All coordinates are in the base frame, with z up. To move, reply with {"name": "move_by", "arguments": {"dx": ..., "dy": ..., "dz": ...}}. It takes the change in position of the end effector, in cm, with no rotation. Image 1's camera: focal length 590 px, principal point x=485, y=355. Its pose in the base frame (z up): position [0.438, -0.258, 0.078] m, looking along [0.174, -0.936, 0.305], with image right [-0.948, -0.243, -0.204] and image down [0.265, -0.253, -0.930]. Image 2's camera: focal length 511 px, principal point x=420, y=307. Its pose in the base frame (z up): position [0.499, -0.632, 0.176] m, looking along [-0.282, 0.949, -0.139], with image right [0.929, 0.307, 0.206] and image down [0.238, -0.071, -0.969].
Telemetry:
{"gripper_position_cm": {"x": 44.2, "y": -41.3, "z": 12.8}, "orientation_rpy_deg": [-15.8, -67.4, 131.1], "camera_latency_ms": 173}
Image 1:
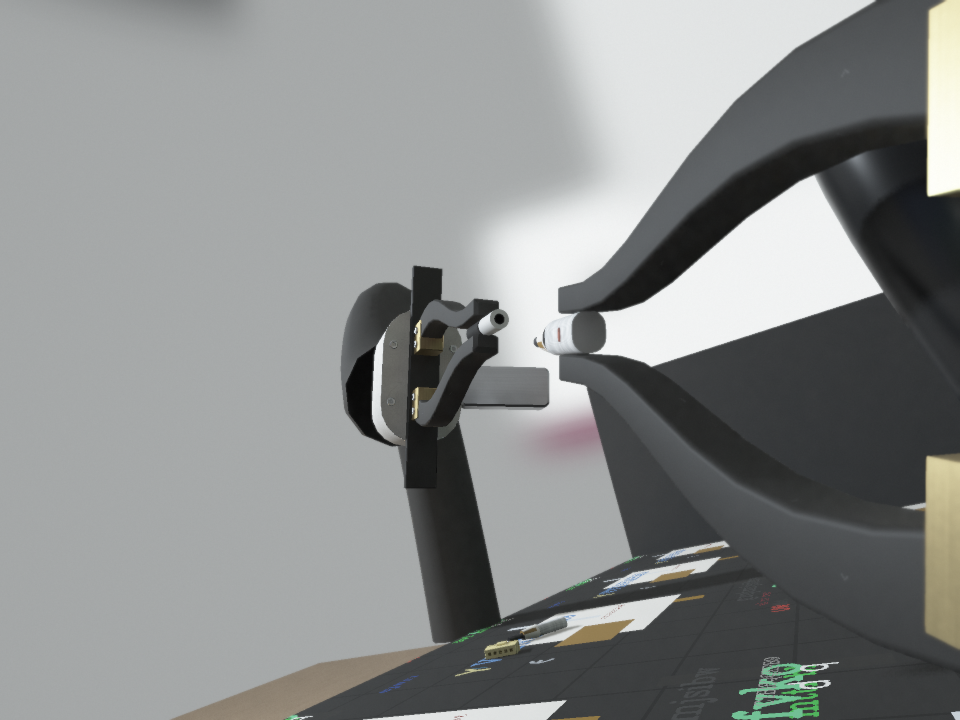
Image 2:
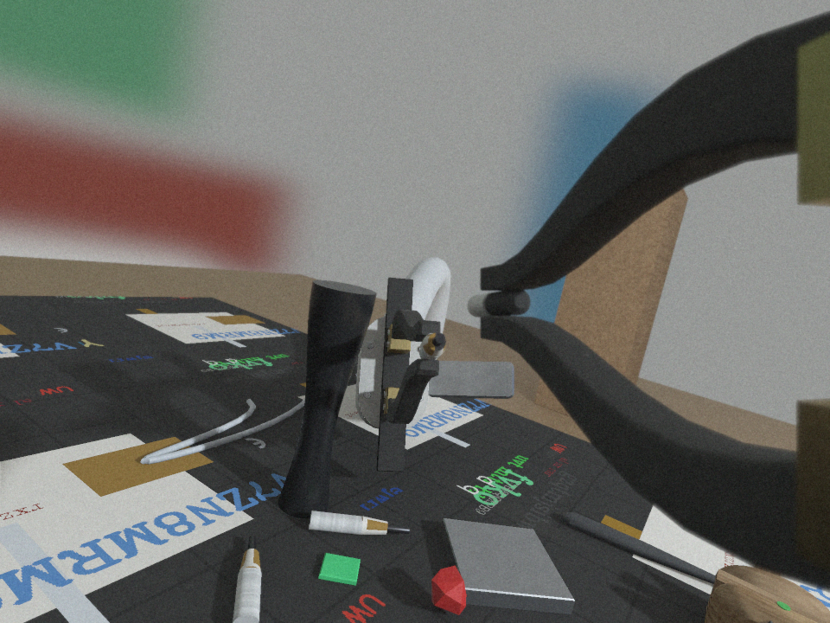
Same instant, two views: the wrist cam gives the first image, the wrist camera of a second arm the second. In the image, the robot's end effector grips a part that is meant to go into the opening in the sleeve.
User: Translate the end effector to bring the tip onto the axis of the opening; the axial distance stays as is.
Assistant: {"name": "move_by", "arguments": {"dx": 0.4, "dy": 0.5, "dz": 1.2}}

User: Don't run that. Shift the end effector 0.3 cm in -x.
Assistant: {"name": "move_by", "arguments": {"dx": -0.3, "dy": 0.0, "dz": 0.0}}
